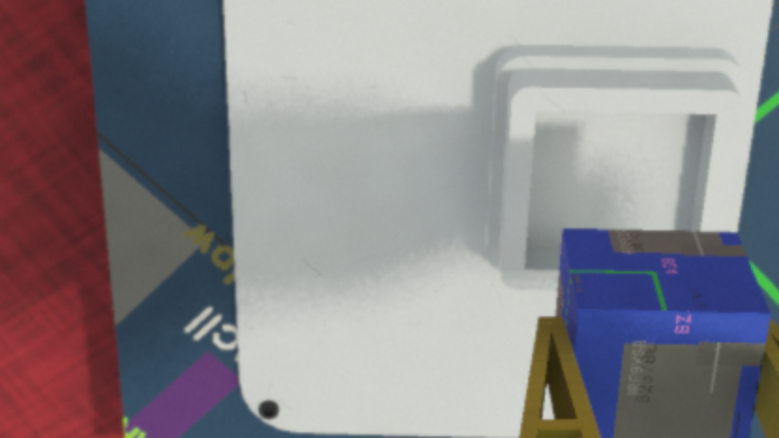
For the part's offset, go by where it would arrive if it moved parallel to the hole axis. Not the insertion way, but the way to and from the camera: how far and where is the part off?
0.8 mm too far from the camera
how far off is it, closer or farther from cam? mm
farther, 0.8 mm
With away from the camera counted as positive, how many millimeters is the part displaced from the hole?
0.8 mm
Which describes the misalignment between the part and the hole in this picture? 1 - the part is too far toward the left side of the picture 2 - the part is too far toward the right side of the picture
1
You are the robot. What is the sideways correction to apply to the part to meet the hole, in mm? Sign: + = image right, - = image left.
+0.9 mm
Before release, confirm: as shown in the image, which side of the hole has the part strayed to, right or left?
Left
